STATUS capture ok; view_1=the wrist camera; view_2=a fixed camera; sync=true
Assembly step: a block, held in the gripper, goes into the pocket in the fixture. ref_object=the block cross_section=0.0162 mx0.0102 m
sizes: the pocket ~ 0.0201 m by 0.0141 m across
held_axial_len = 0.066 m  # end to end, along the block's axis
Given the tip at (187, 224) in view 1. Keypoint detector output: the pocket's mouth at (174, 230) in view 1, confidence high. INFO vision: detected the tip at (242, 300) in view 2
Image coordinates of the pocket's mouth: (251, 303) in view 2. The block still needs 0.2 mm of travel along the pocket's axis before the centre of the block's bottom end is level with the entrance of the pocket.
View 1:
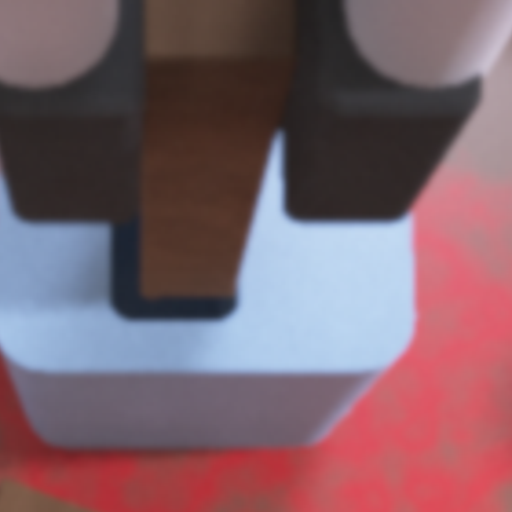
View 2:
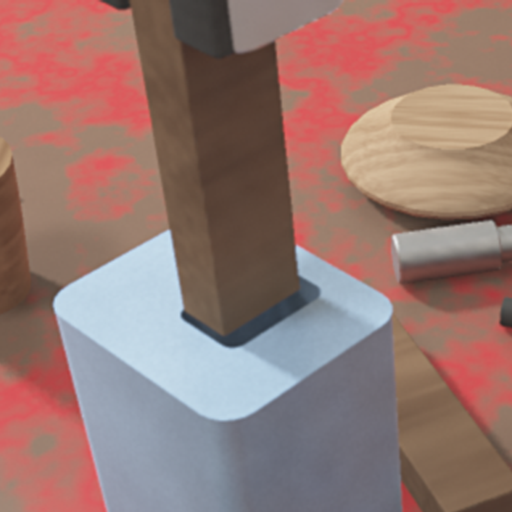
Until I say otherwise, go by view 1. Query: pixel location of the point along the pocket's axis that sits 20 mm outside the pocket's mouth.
(181, 172)

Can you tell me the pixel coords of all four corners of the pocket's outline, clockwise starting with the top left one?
(109, 140), (238, 140), (240, 321), (108, 321)

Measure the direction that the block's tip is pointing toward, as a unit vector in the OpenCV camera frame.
[0.01, 0.16, 0.99]

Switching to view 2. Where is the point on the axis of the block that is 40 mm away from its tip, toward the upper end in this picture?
(211, 75)

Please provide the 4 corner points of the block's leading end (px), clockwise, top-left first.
(182, 310), (259, 264), (301, 289), (224, 338)

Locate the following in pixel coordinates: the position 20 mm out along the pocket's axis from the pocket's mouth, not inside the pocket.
(237, 197)

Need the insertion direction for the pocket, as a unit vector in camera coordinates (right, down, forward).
[0.01, 0.75, 0.66]

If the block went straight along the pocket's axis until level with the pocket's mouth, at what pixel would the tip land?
(242, 301)

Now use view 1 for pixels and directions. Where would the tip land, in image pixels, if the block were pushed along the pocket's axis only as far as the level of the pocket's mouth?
(187, 224)

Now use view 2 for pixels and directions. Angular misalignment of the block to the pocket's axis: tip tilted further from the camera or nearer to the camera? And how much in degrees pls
0 degrees

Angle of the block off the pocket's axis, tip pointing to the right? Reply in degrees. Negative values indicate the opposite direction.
0

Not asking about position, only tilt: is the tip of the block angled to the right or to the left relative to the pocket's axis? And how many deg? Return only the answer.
0 degrees

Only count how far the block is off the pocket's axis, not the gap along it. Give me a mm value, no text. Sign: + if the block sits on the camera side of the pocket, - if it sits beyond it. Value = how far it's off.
-1

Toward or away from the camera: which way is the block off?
Away from the camera

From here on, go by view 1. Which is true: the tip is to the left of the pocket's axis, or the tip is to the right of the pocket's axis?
Right

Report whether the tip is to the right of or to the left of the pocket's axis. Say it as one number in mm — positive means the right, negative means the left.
+1
